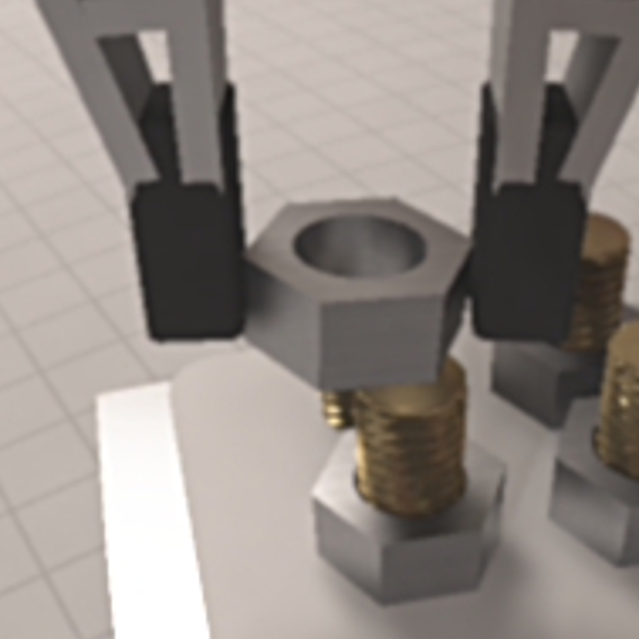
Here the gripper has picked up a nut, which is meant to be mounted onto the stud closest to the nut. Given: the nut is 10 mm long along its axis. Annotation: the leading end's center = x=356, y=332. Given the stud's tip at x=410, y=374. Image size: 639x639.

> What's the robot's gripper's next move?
Swing the nut's back end 4° to the left, pivoting on its leading end. Shift the nut 0.0054 m to the right and 0.0005 m toward the viewer. Then guide it straight on.
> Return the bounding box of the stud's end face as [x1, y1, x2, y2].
[354, 342, 467, 409]
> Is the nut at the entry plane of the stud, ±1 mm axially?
no
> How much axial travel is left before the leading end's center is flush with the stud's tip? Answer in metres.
0.0052 m
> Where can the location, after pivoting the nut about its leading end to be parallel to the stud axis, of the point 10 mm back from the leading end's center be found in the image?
x=352, y=248
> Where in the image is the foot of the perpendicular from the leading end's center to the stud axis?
x=410, y=334
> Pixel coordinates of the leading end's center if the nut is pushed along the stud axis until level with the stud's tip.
x=357, y=372
